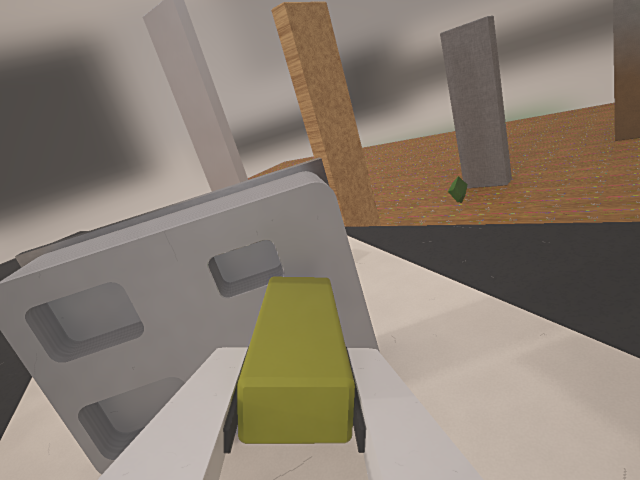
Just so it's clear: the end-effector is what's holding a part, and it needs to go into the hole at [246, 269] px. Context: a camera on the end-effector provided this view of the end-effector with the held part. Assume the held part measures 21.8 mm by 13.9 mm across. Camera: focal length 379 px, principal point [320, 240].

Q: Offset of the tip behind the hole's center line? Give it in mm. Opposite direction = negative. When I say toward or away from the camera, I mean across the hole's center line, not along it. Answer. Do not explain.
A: 9

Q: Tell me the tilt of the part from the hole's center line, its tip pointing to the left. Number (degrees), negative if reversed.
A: -7

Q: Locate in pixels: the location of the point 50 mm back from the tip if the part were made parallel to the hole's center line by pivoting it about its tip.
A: [324, 387]

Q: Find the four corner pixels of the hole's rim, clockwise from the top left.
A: [205, 259], [271, 238], [286, 278], [222, 300]

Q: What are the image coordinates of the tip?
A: [299, 294]

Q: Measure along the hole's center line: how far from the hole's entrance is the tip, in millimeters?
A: 8 mm

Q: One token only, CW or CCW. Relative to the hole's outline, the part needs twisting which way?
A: CCW

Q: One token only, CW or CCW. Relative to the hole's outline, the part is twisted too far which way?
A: CW

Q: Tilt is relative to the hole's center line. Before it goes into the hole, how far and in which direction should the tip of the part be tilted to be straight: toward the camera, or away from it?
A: 7° toward the camera

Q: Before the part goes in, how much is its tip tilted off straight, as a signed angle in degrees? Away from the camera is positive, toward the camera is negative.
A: +7°

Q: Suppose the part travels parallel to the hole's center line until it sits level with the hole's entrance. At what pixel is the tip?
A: [297, 285]

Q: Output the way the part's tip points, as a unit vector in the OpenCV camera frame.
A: [-0.04, -0.19, 0.98]
